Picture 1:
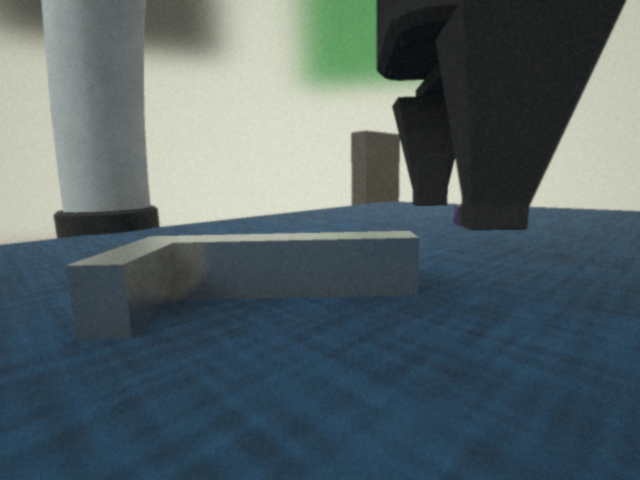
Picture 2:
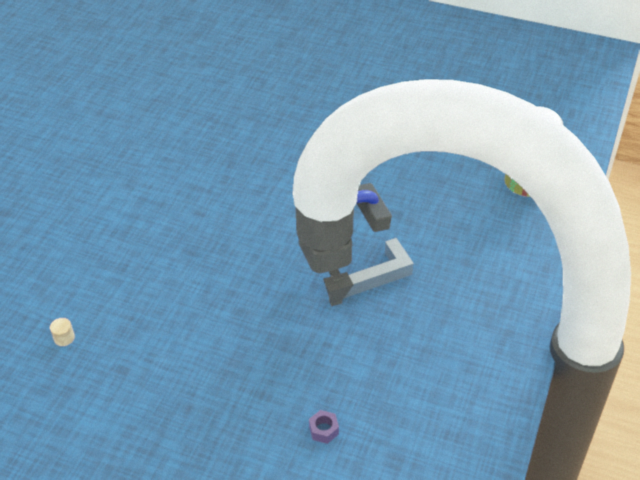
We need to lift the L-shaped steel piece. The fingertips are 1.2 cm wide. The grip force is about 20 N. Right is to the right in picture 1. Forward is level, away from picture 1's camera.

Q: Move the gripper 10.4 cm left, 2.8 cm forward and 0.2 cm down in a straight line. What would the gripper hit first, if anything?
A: Nothing
